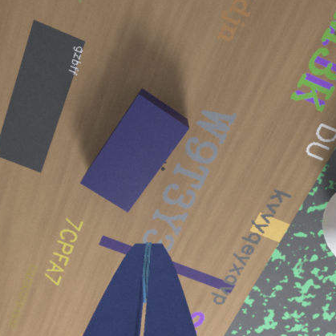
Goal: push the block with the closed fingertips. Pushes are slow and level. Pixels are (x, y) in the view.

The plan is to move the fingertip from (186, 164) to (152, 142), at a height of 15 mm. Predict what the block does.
It slides, and turns counterclockwise by about 25° (seen from above).
